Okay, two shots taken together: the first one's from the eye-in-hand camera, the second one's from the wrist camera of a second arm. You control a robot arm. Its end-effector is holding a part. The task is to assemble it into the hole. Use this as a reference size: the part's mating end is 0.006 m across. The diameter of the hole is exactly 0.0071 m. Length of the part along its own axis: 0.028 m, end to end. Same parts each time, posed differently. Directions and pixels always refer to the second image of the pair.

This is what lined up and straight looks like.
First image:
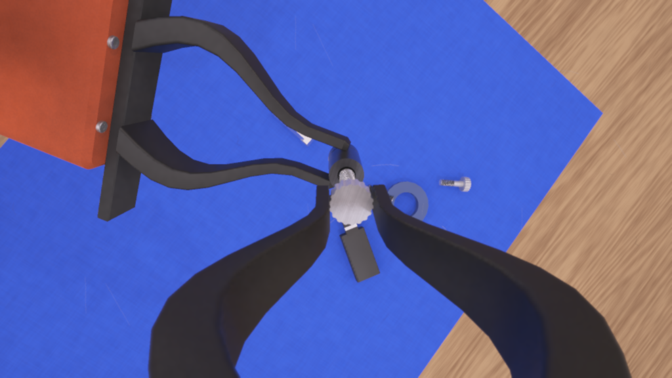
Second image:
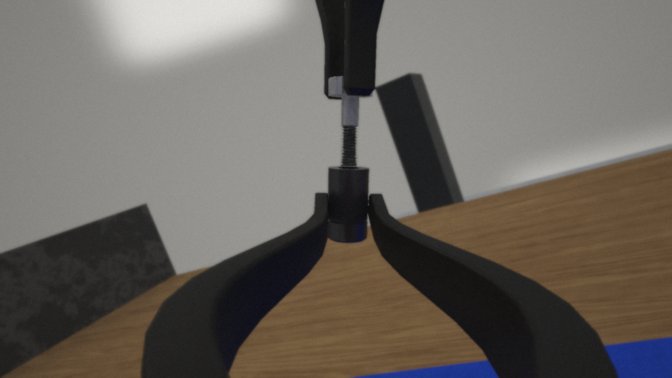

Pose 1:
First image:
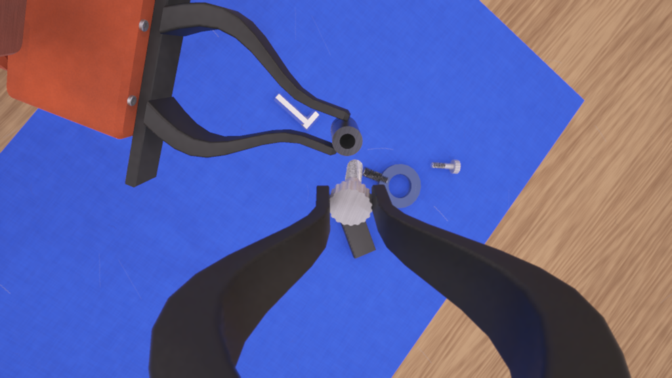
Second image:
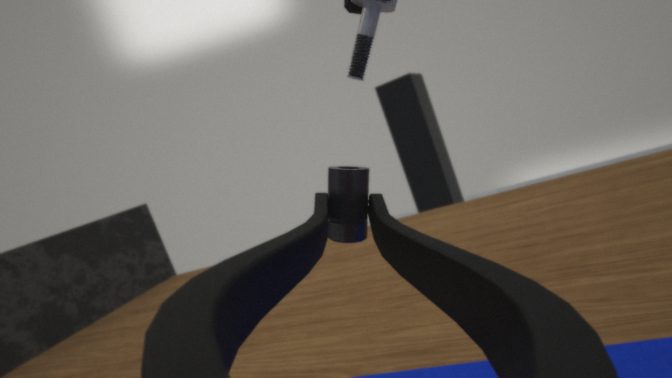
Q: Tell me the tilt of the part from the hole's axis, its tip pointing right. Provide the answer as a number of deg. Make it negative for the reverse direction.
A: -12
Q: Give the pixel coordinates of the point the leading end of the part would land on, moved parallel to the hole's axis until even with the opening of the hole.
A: [352, 167]
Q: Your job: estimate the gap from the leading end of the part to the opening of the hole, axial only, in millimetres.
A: 29.0 mm

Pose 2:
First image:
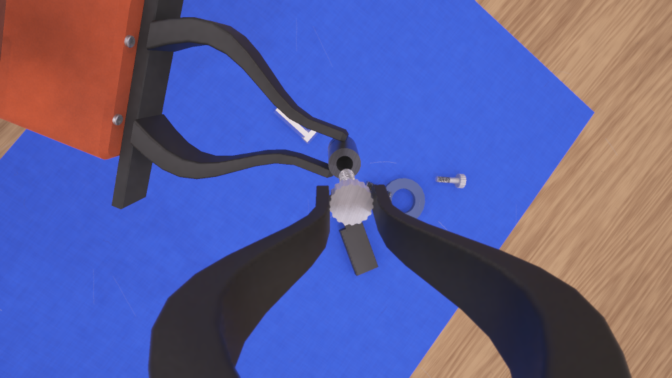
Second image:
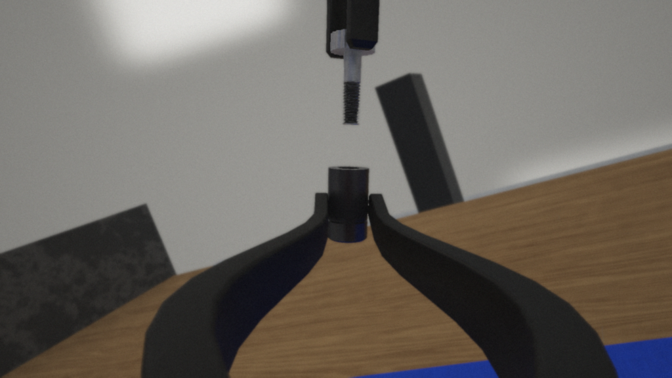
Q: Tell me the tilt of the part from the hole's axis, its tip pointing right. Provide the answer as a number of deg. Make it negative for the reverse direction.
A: 0
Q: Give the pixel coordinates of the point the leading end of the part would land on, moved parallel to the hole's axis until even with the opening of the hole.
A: [349, 167]
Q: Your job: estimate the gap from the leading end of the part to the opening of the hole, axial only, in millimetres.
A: 14.2 mm

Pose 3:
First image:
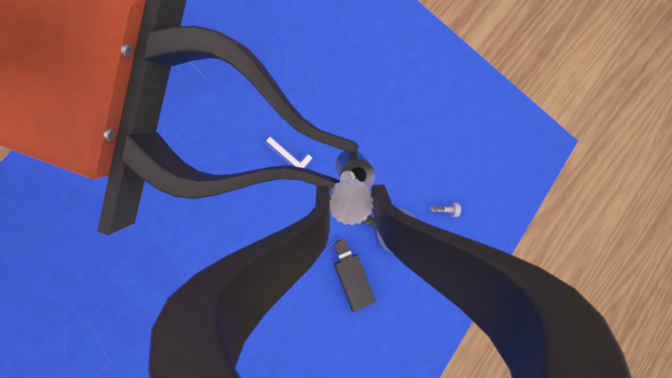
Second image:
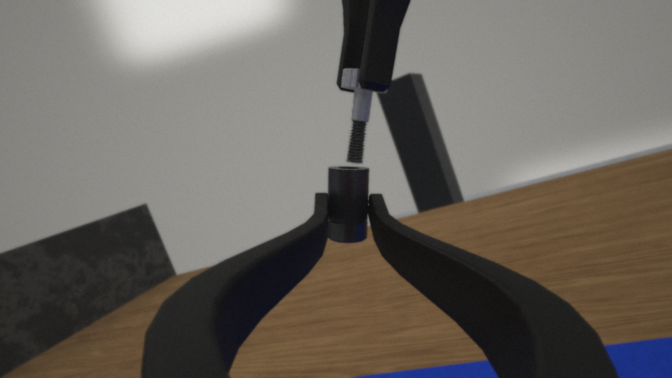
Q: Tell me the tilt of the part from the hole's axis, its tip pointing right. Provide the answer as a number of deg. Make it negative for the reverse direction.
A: -6
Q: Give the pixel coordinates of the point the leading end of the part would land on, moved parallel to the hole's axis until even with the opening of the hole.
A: [354, 169]
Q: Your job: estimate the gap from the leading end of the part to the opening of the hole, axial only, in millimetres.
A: 2.1 mm
